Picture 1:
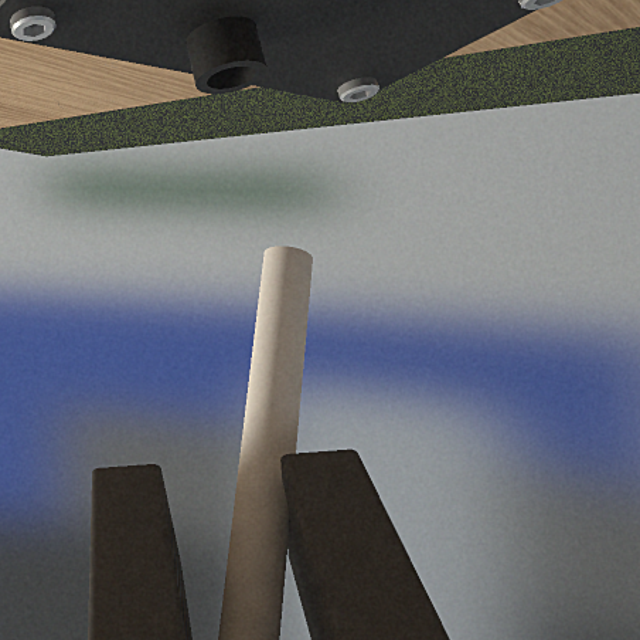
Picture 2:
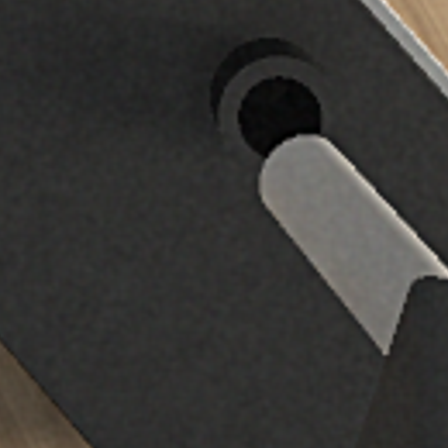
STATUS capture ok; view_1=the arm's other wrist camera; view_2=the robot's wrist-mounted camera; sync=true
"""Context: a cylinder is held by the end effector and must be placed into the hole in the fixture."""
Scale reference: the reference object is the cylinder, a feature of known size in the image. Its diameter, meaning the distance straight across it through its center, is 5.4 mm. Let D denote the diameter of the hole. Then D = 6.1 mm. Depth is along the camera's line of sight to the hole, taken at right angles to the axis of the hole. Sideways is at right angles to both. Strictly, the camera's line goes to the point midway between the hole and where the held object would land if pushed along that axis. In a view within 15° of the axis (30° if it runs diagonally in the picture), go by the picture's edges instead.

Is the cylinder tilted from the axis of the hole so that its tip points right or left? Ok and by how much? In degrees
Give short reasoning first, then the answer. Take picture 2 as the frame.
Tip at (301, 177)
10 mm back along its center line: (378, 266)
If it were straight, that would be at (325, 228)
The difference has a component of 54.2 px right
At about 18.41 px/mm, that's 54.2 / 18.41 = 2.9 mm
Its back end leans asin(2.9 / 10) = 17° that way, so its tip points left
Answer: 17° left

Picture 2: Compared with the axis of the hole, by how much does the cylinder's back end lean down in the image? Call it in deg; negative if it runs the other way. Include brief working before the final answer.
Tip at (301, 177)
10 mm back along its center line: (378, 266)
If it were straight, that would be at (325, 228)
The difference has a component of 41.3 px down in the image
At about 18.46 px/mm, that's 41.3 / 18.46 = 2.2 mm
Its back end leans asin(2.2 / 10) = 13° that way, so its tip points up in the image
Answer: 13

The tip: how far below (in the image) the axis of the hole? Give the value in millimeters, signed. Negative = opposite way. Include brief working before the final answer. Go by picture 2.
Tip at (301, 177), hole at (280, 118)
Gap along the axis ≈ 23.9 mm
Pushed straight in, it lands at (258, 85)
Its miss has a component of 32.6 px up in the image
Scale that way ≈ 13.8 px/mm
Offset = 32.6 / 13.8 = 2.4 mm
Answer: -2.4
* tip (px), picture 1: (288, 256)
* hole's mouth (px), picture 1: (230, 78)
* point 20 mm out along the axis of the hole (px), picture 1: (266, 223)
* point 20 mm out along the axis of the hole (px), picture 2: (319, 198)
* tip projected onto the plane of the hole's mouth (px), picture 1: (244, 82)
